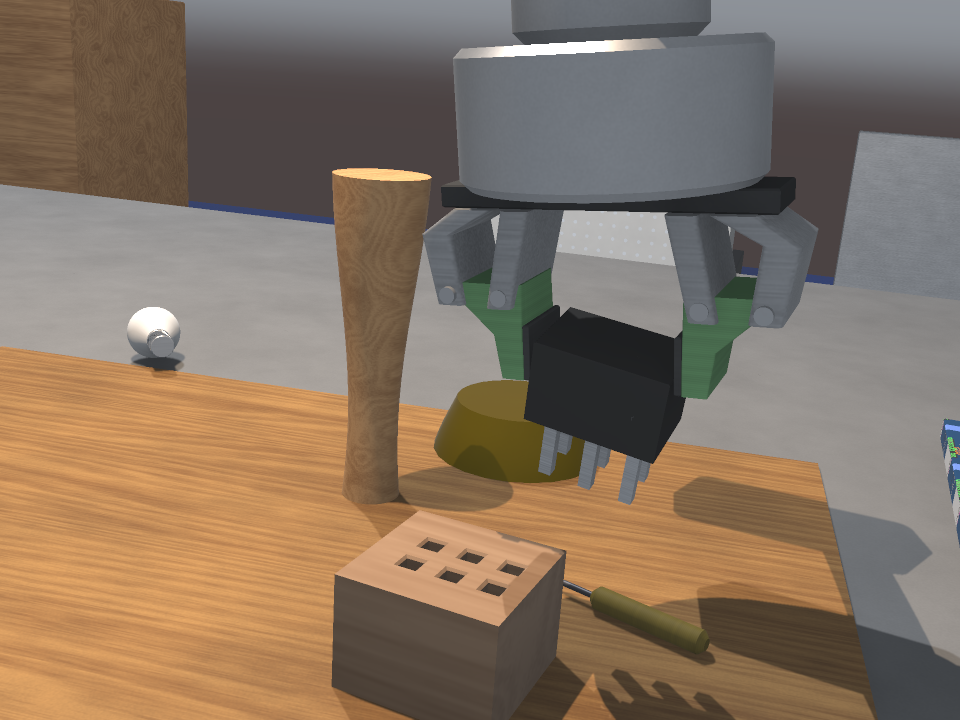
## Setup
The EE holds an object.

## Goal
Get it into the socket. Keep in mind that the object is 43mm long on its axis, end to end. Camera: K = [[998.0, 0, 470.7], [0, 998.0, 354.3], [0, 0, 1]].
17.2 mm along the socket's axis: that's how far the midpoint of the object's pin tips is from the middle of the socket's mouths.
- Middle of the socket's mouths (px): [461, 565]
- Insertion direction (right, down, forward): [-0.06, 0.96, 0.28]
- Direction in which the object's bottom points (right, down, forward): [-0.08, 0.86, 0.50]
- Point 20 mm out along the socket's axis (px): [466, 495]
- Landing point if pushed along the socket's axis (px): [587, 528]
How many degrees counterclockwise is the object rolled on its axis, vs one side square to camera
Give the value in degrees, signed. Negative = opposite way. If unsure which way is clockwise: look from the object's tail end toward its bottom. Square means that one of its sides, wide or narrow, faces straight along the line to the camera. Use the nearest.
-15
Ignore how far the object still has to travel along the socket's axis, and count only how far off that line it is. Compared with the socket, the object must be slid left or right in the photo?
Left
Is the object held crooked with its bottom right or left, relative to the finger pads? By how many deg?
Left, 13°
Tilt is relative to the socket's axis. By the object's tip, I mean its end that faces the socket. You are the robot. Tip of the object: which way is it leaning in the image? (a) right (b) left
b
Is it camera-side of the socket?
No.
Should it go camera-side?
Yes.
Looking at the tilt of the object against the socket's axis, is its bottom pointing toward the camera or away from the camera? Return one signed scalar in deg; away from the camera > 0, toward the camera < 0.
13
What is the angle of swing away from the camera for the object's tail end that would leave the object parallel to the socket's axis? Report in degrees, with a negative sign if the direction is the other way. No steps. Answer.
13
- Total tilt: 14°
